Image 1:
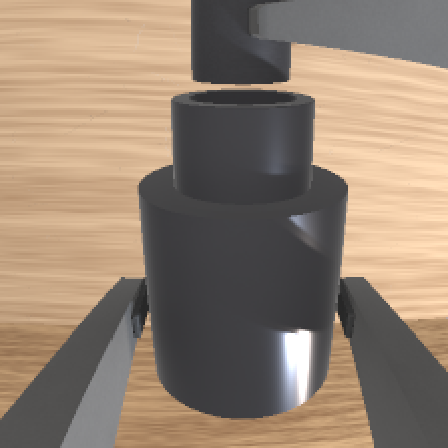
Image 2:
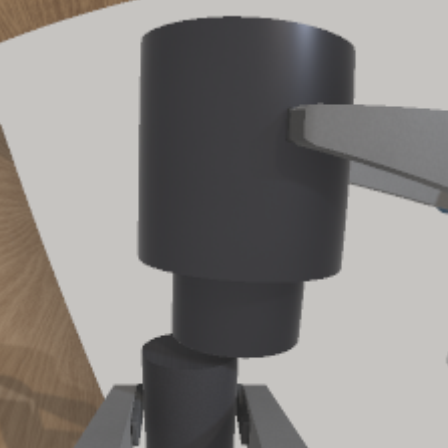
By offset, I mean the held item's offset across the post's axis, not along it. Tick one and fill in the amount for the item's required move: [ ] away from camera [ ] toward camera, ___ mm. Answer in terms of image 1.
Away from camera, 12.6 mm
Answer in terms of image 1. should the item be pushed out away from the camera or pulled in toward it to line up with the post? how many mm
pushed out away from the camera, 12.6 mm
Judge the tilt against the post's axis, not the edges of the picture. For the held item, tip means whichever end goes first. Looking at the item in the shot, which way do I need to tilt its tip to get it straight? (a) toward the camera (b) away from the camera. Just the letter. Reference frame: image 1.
a
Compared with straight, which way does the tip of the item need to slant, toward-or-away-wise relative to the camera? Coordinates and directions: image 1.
Toward the camera
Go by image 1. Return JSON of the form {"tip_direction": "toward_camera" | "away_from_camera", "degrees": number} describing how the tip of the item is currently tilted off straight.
{"tip_direction": "away_from_camera", "degrees": 2}
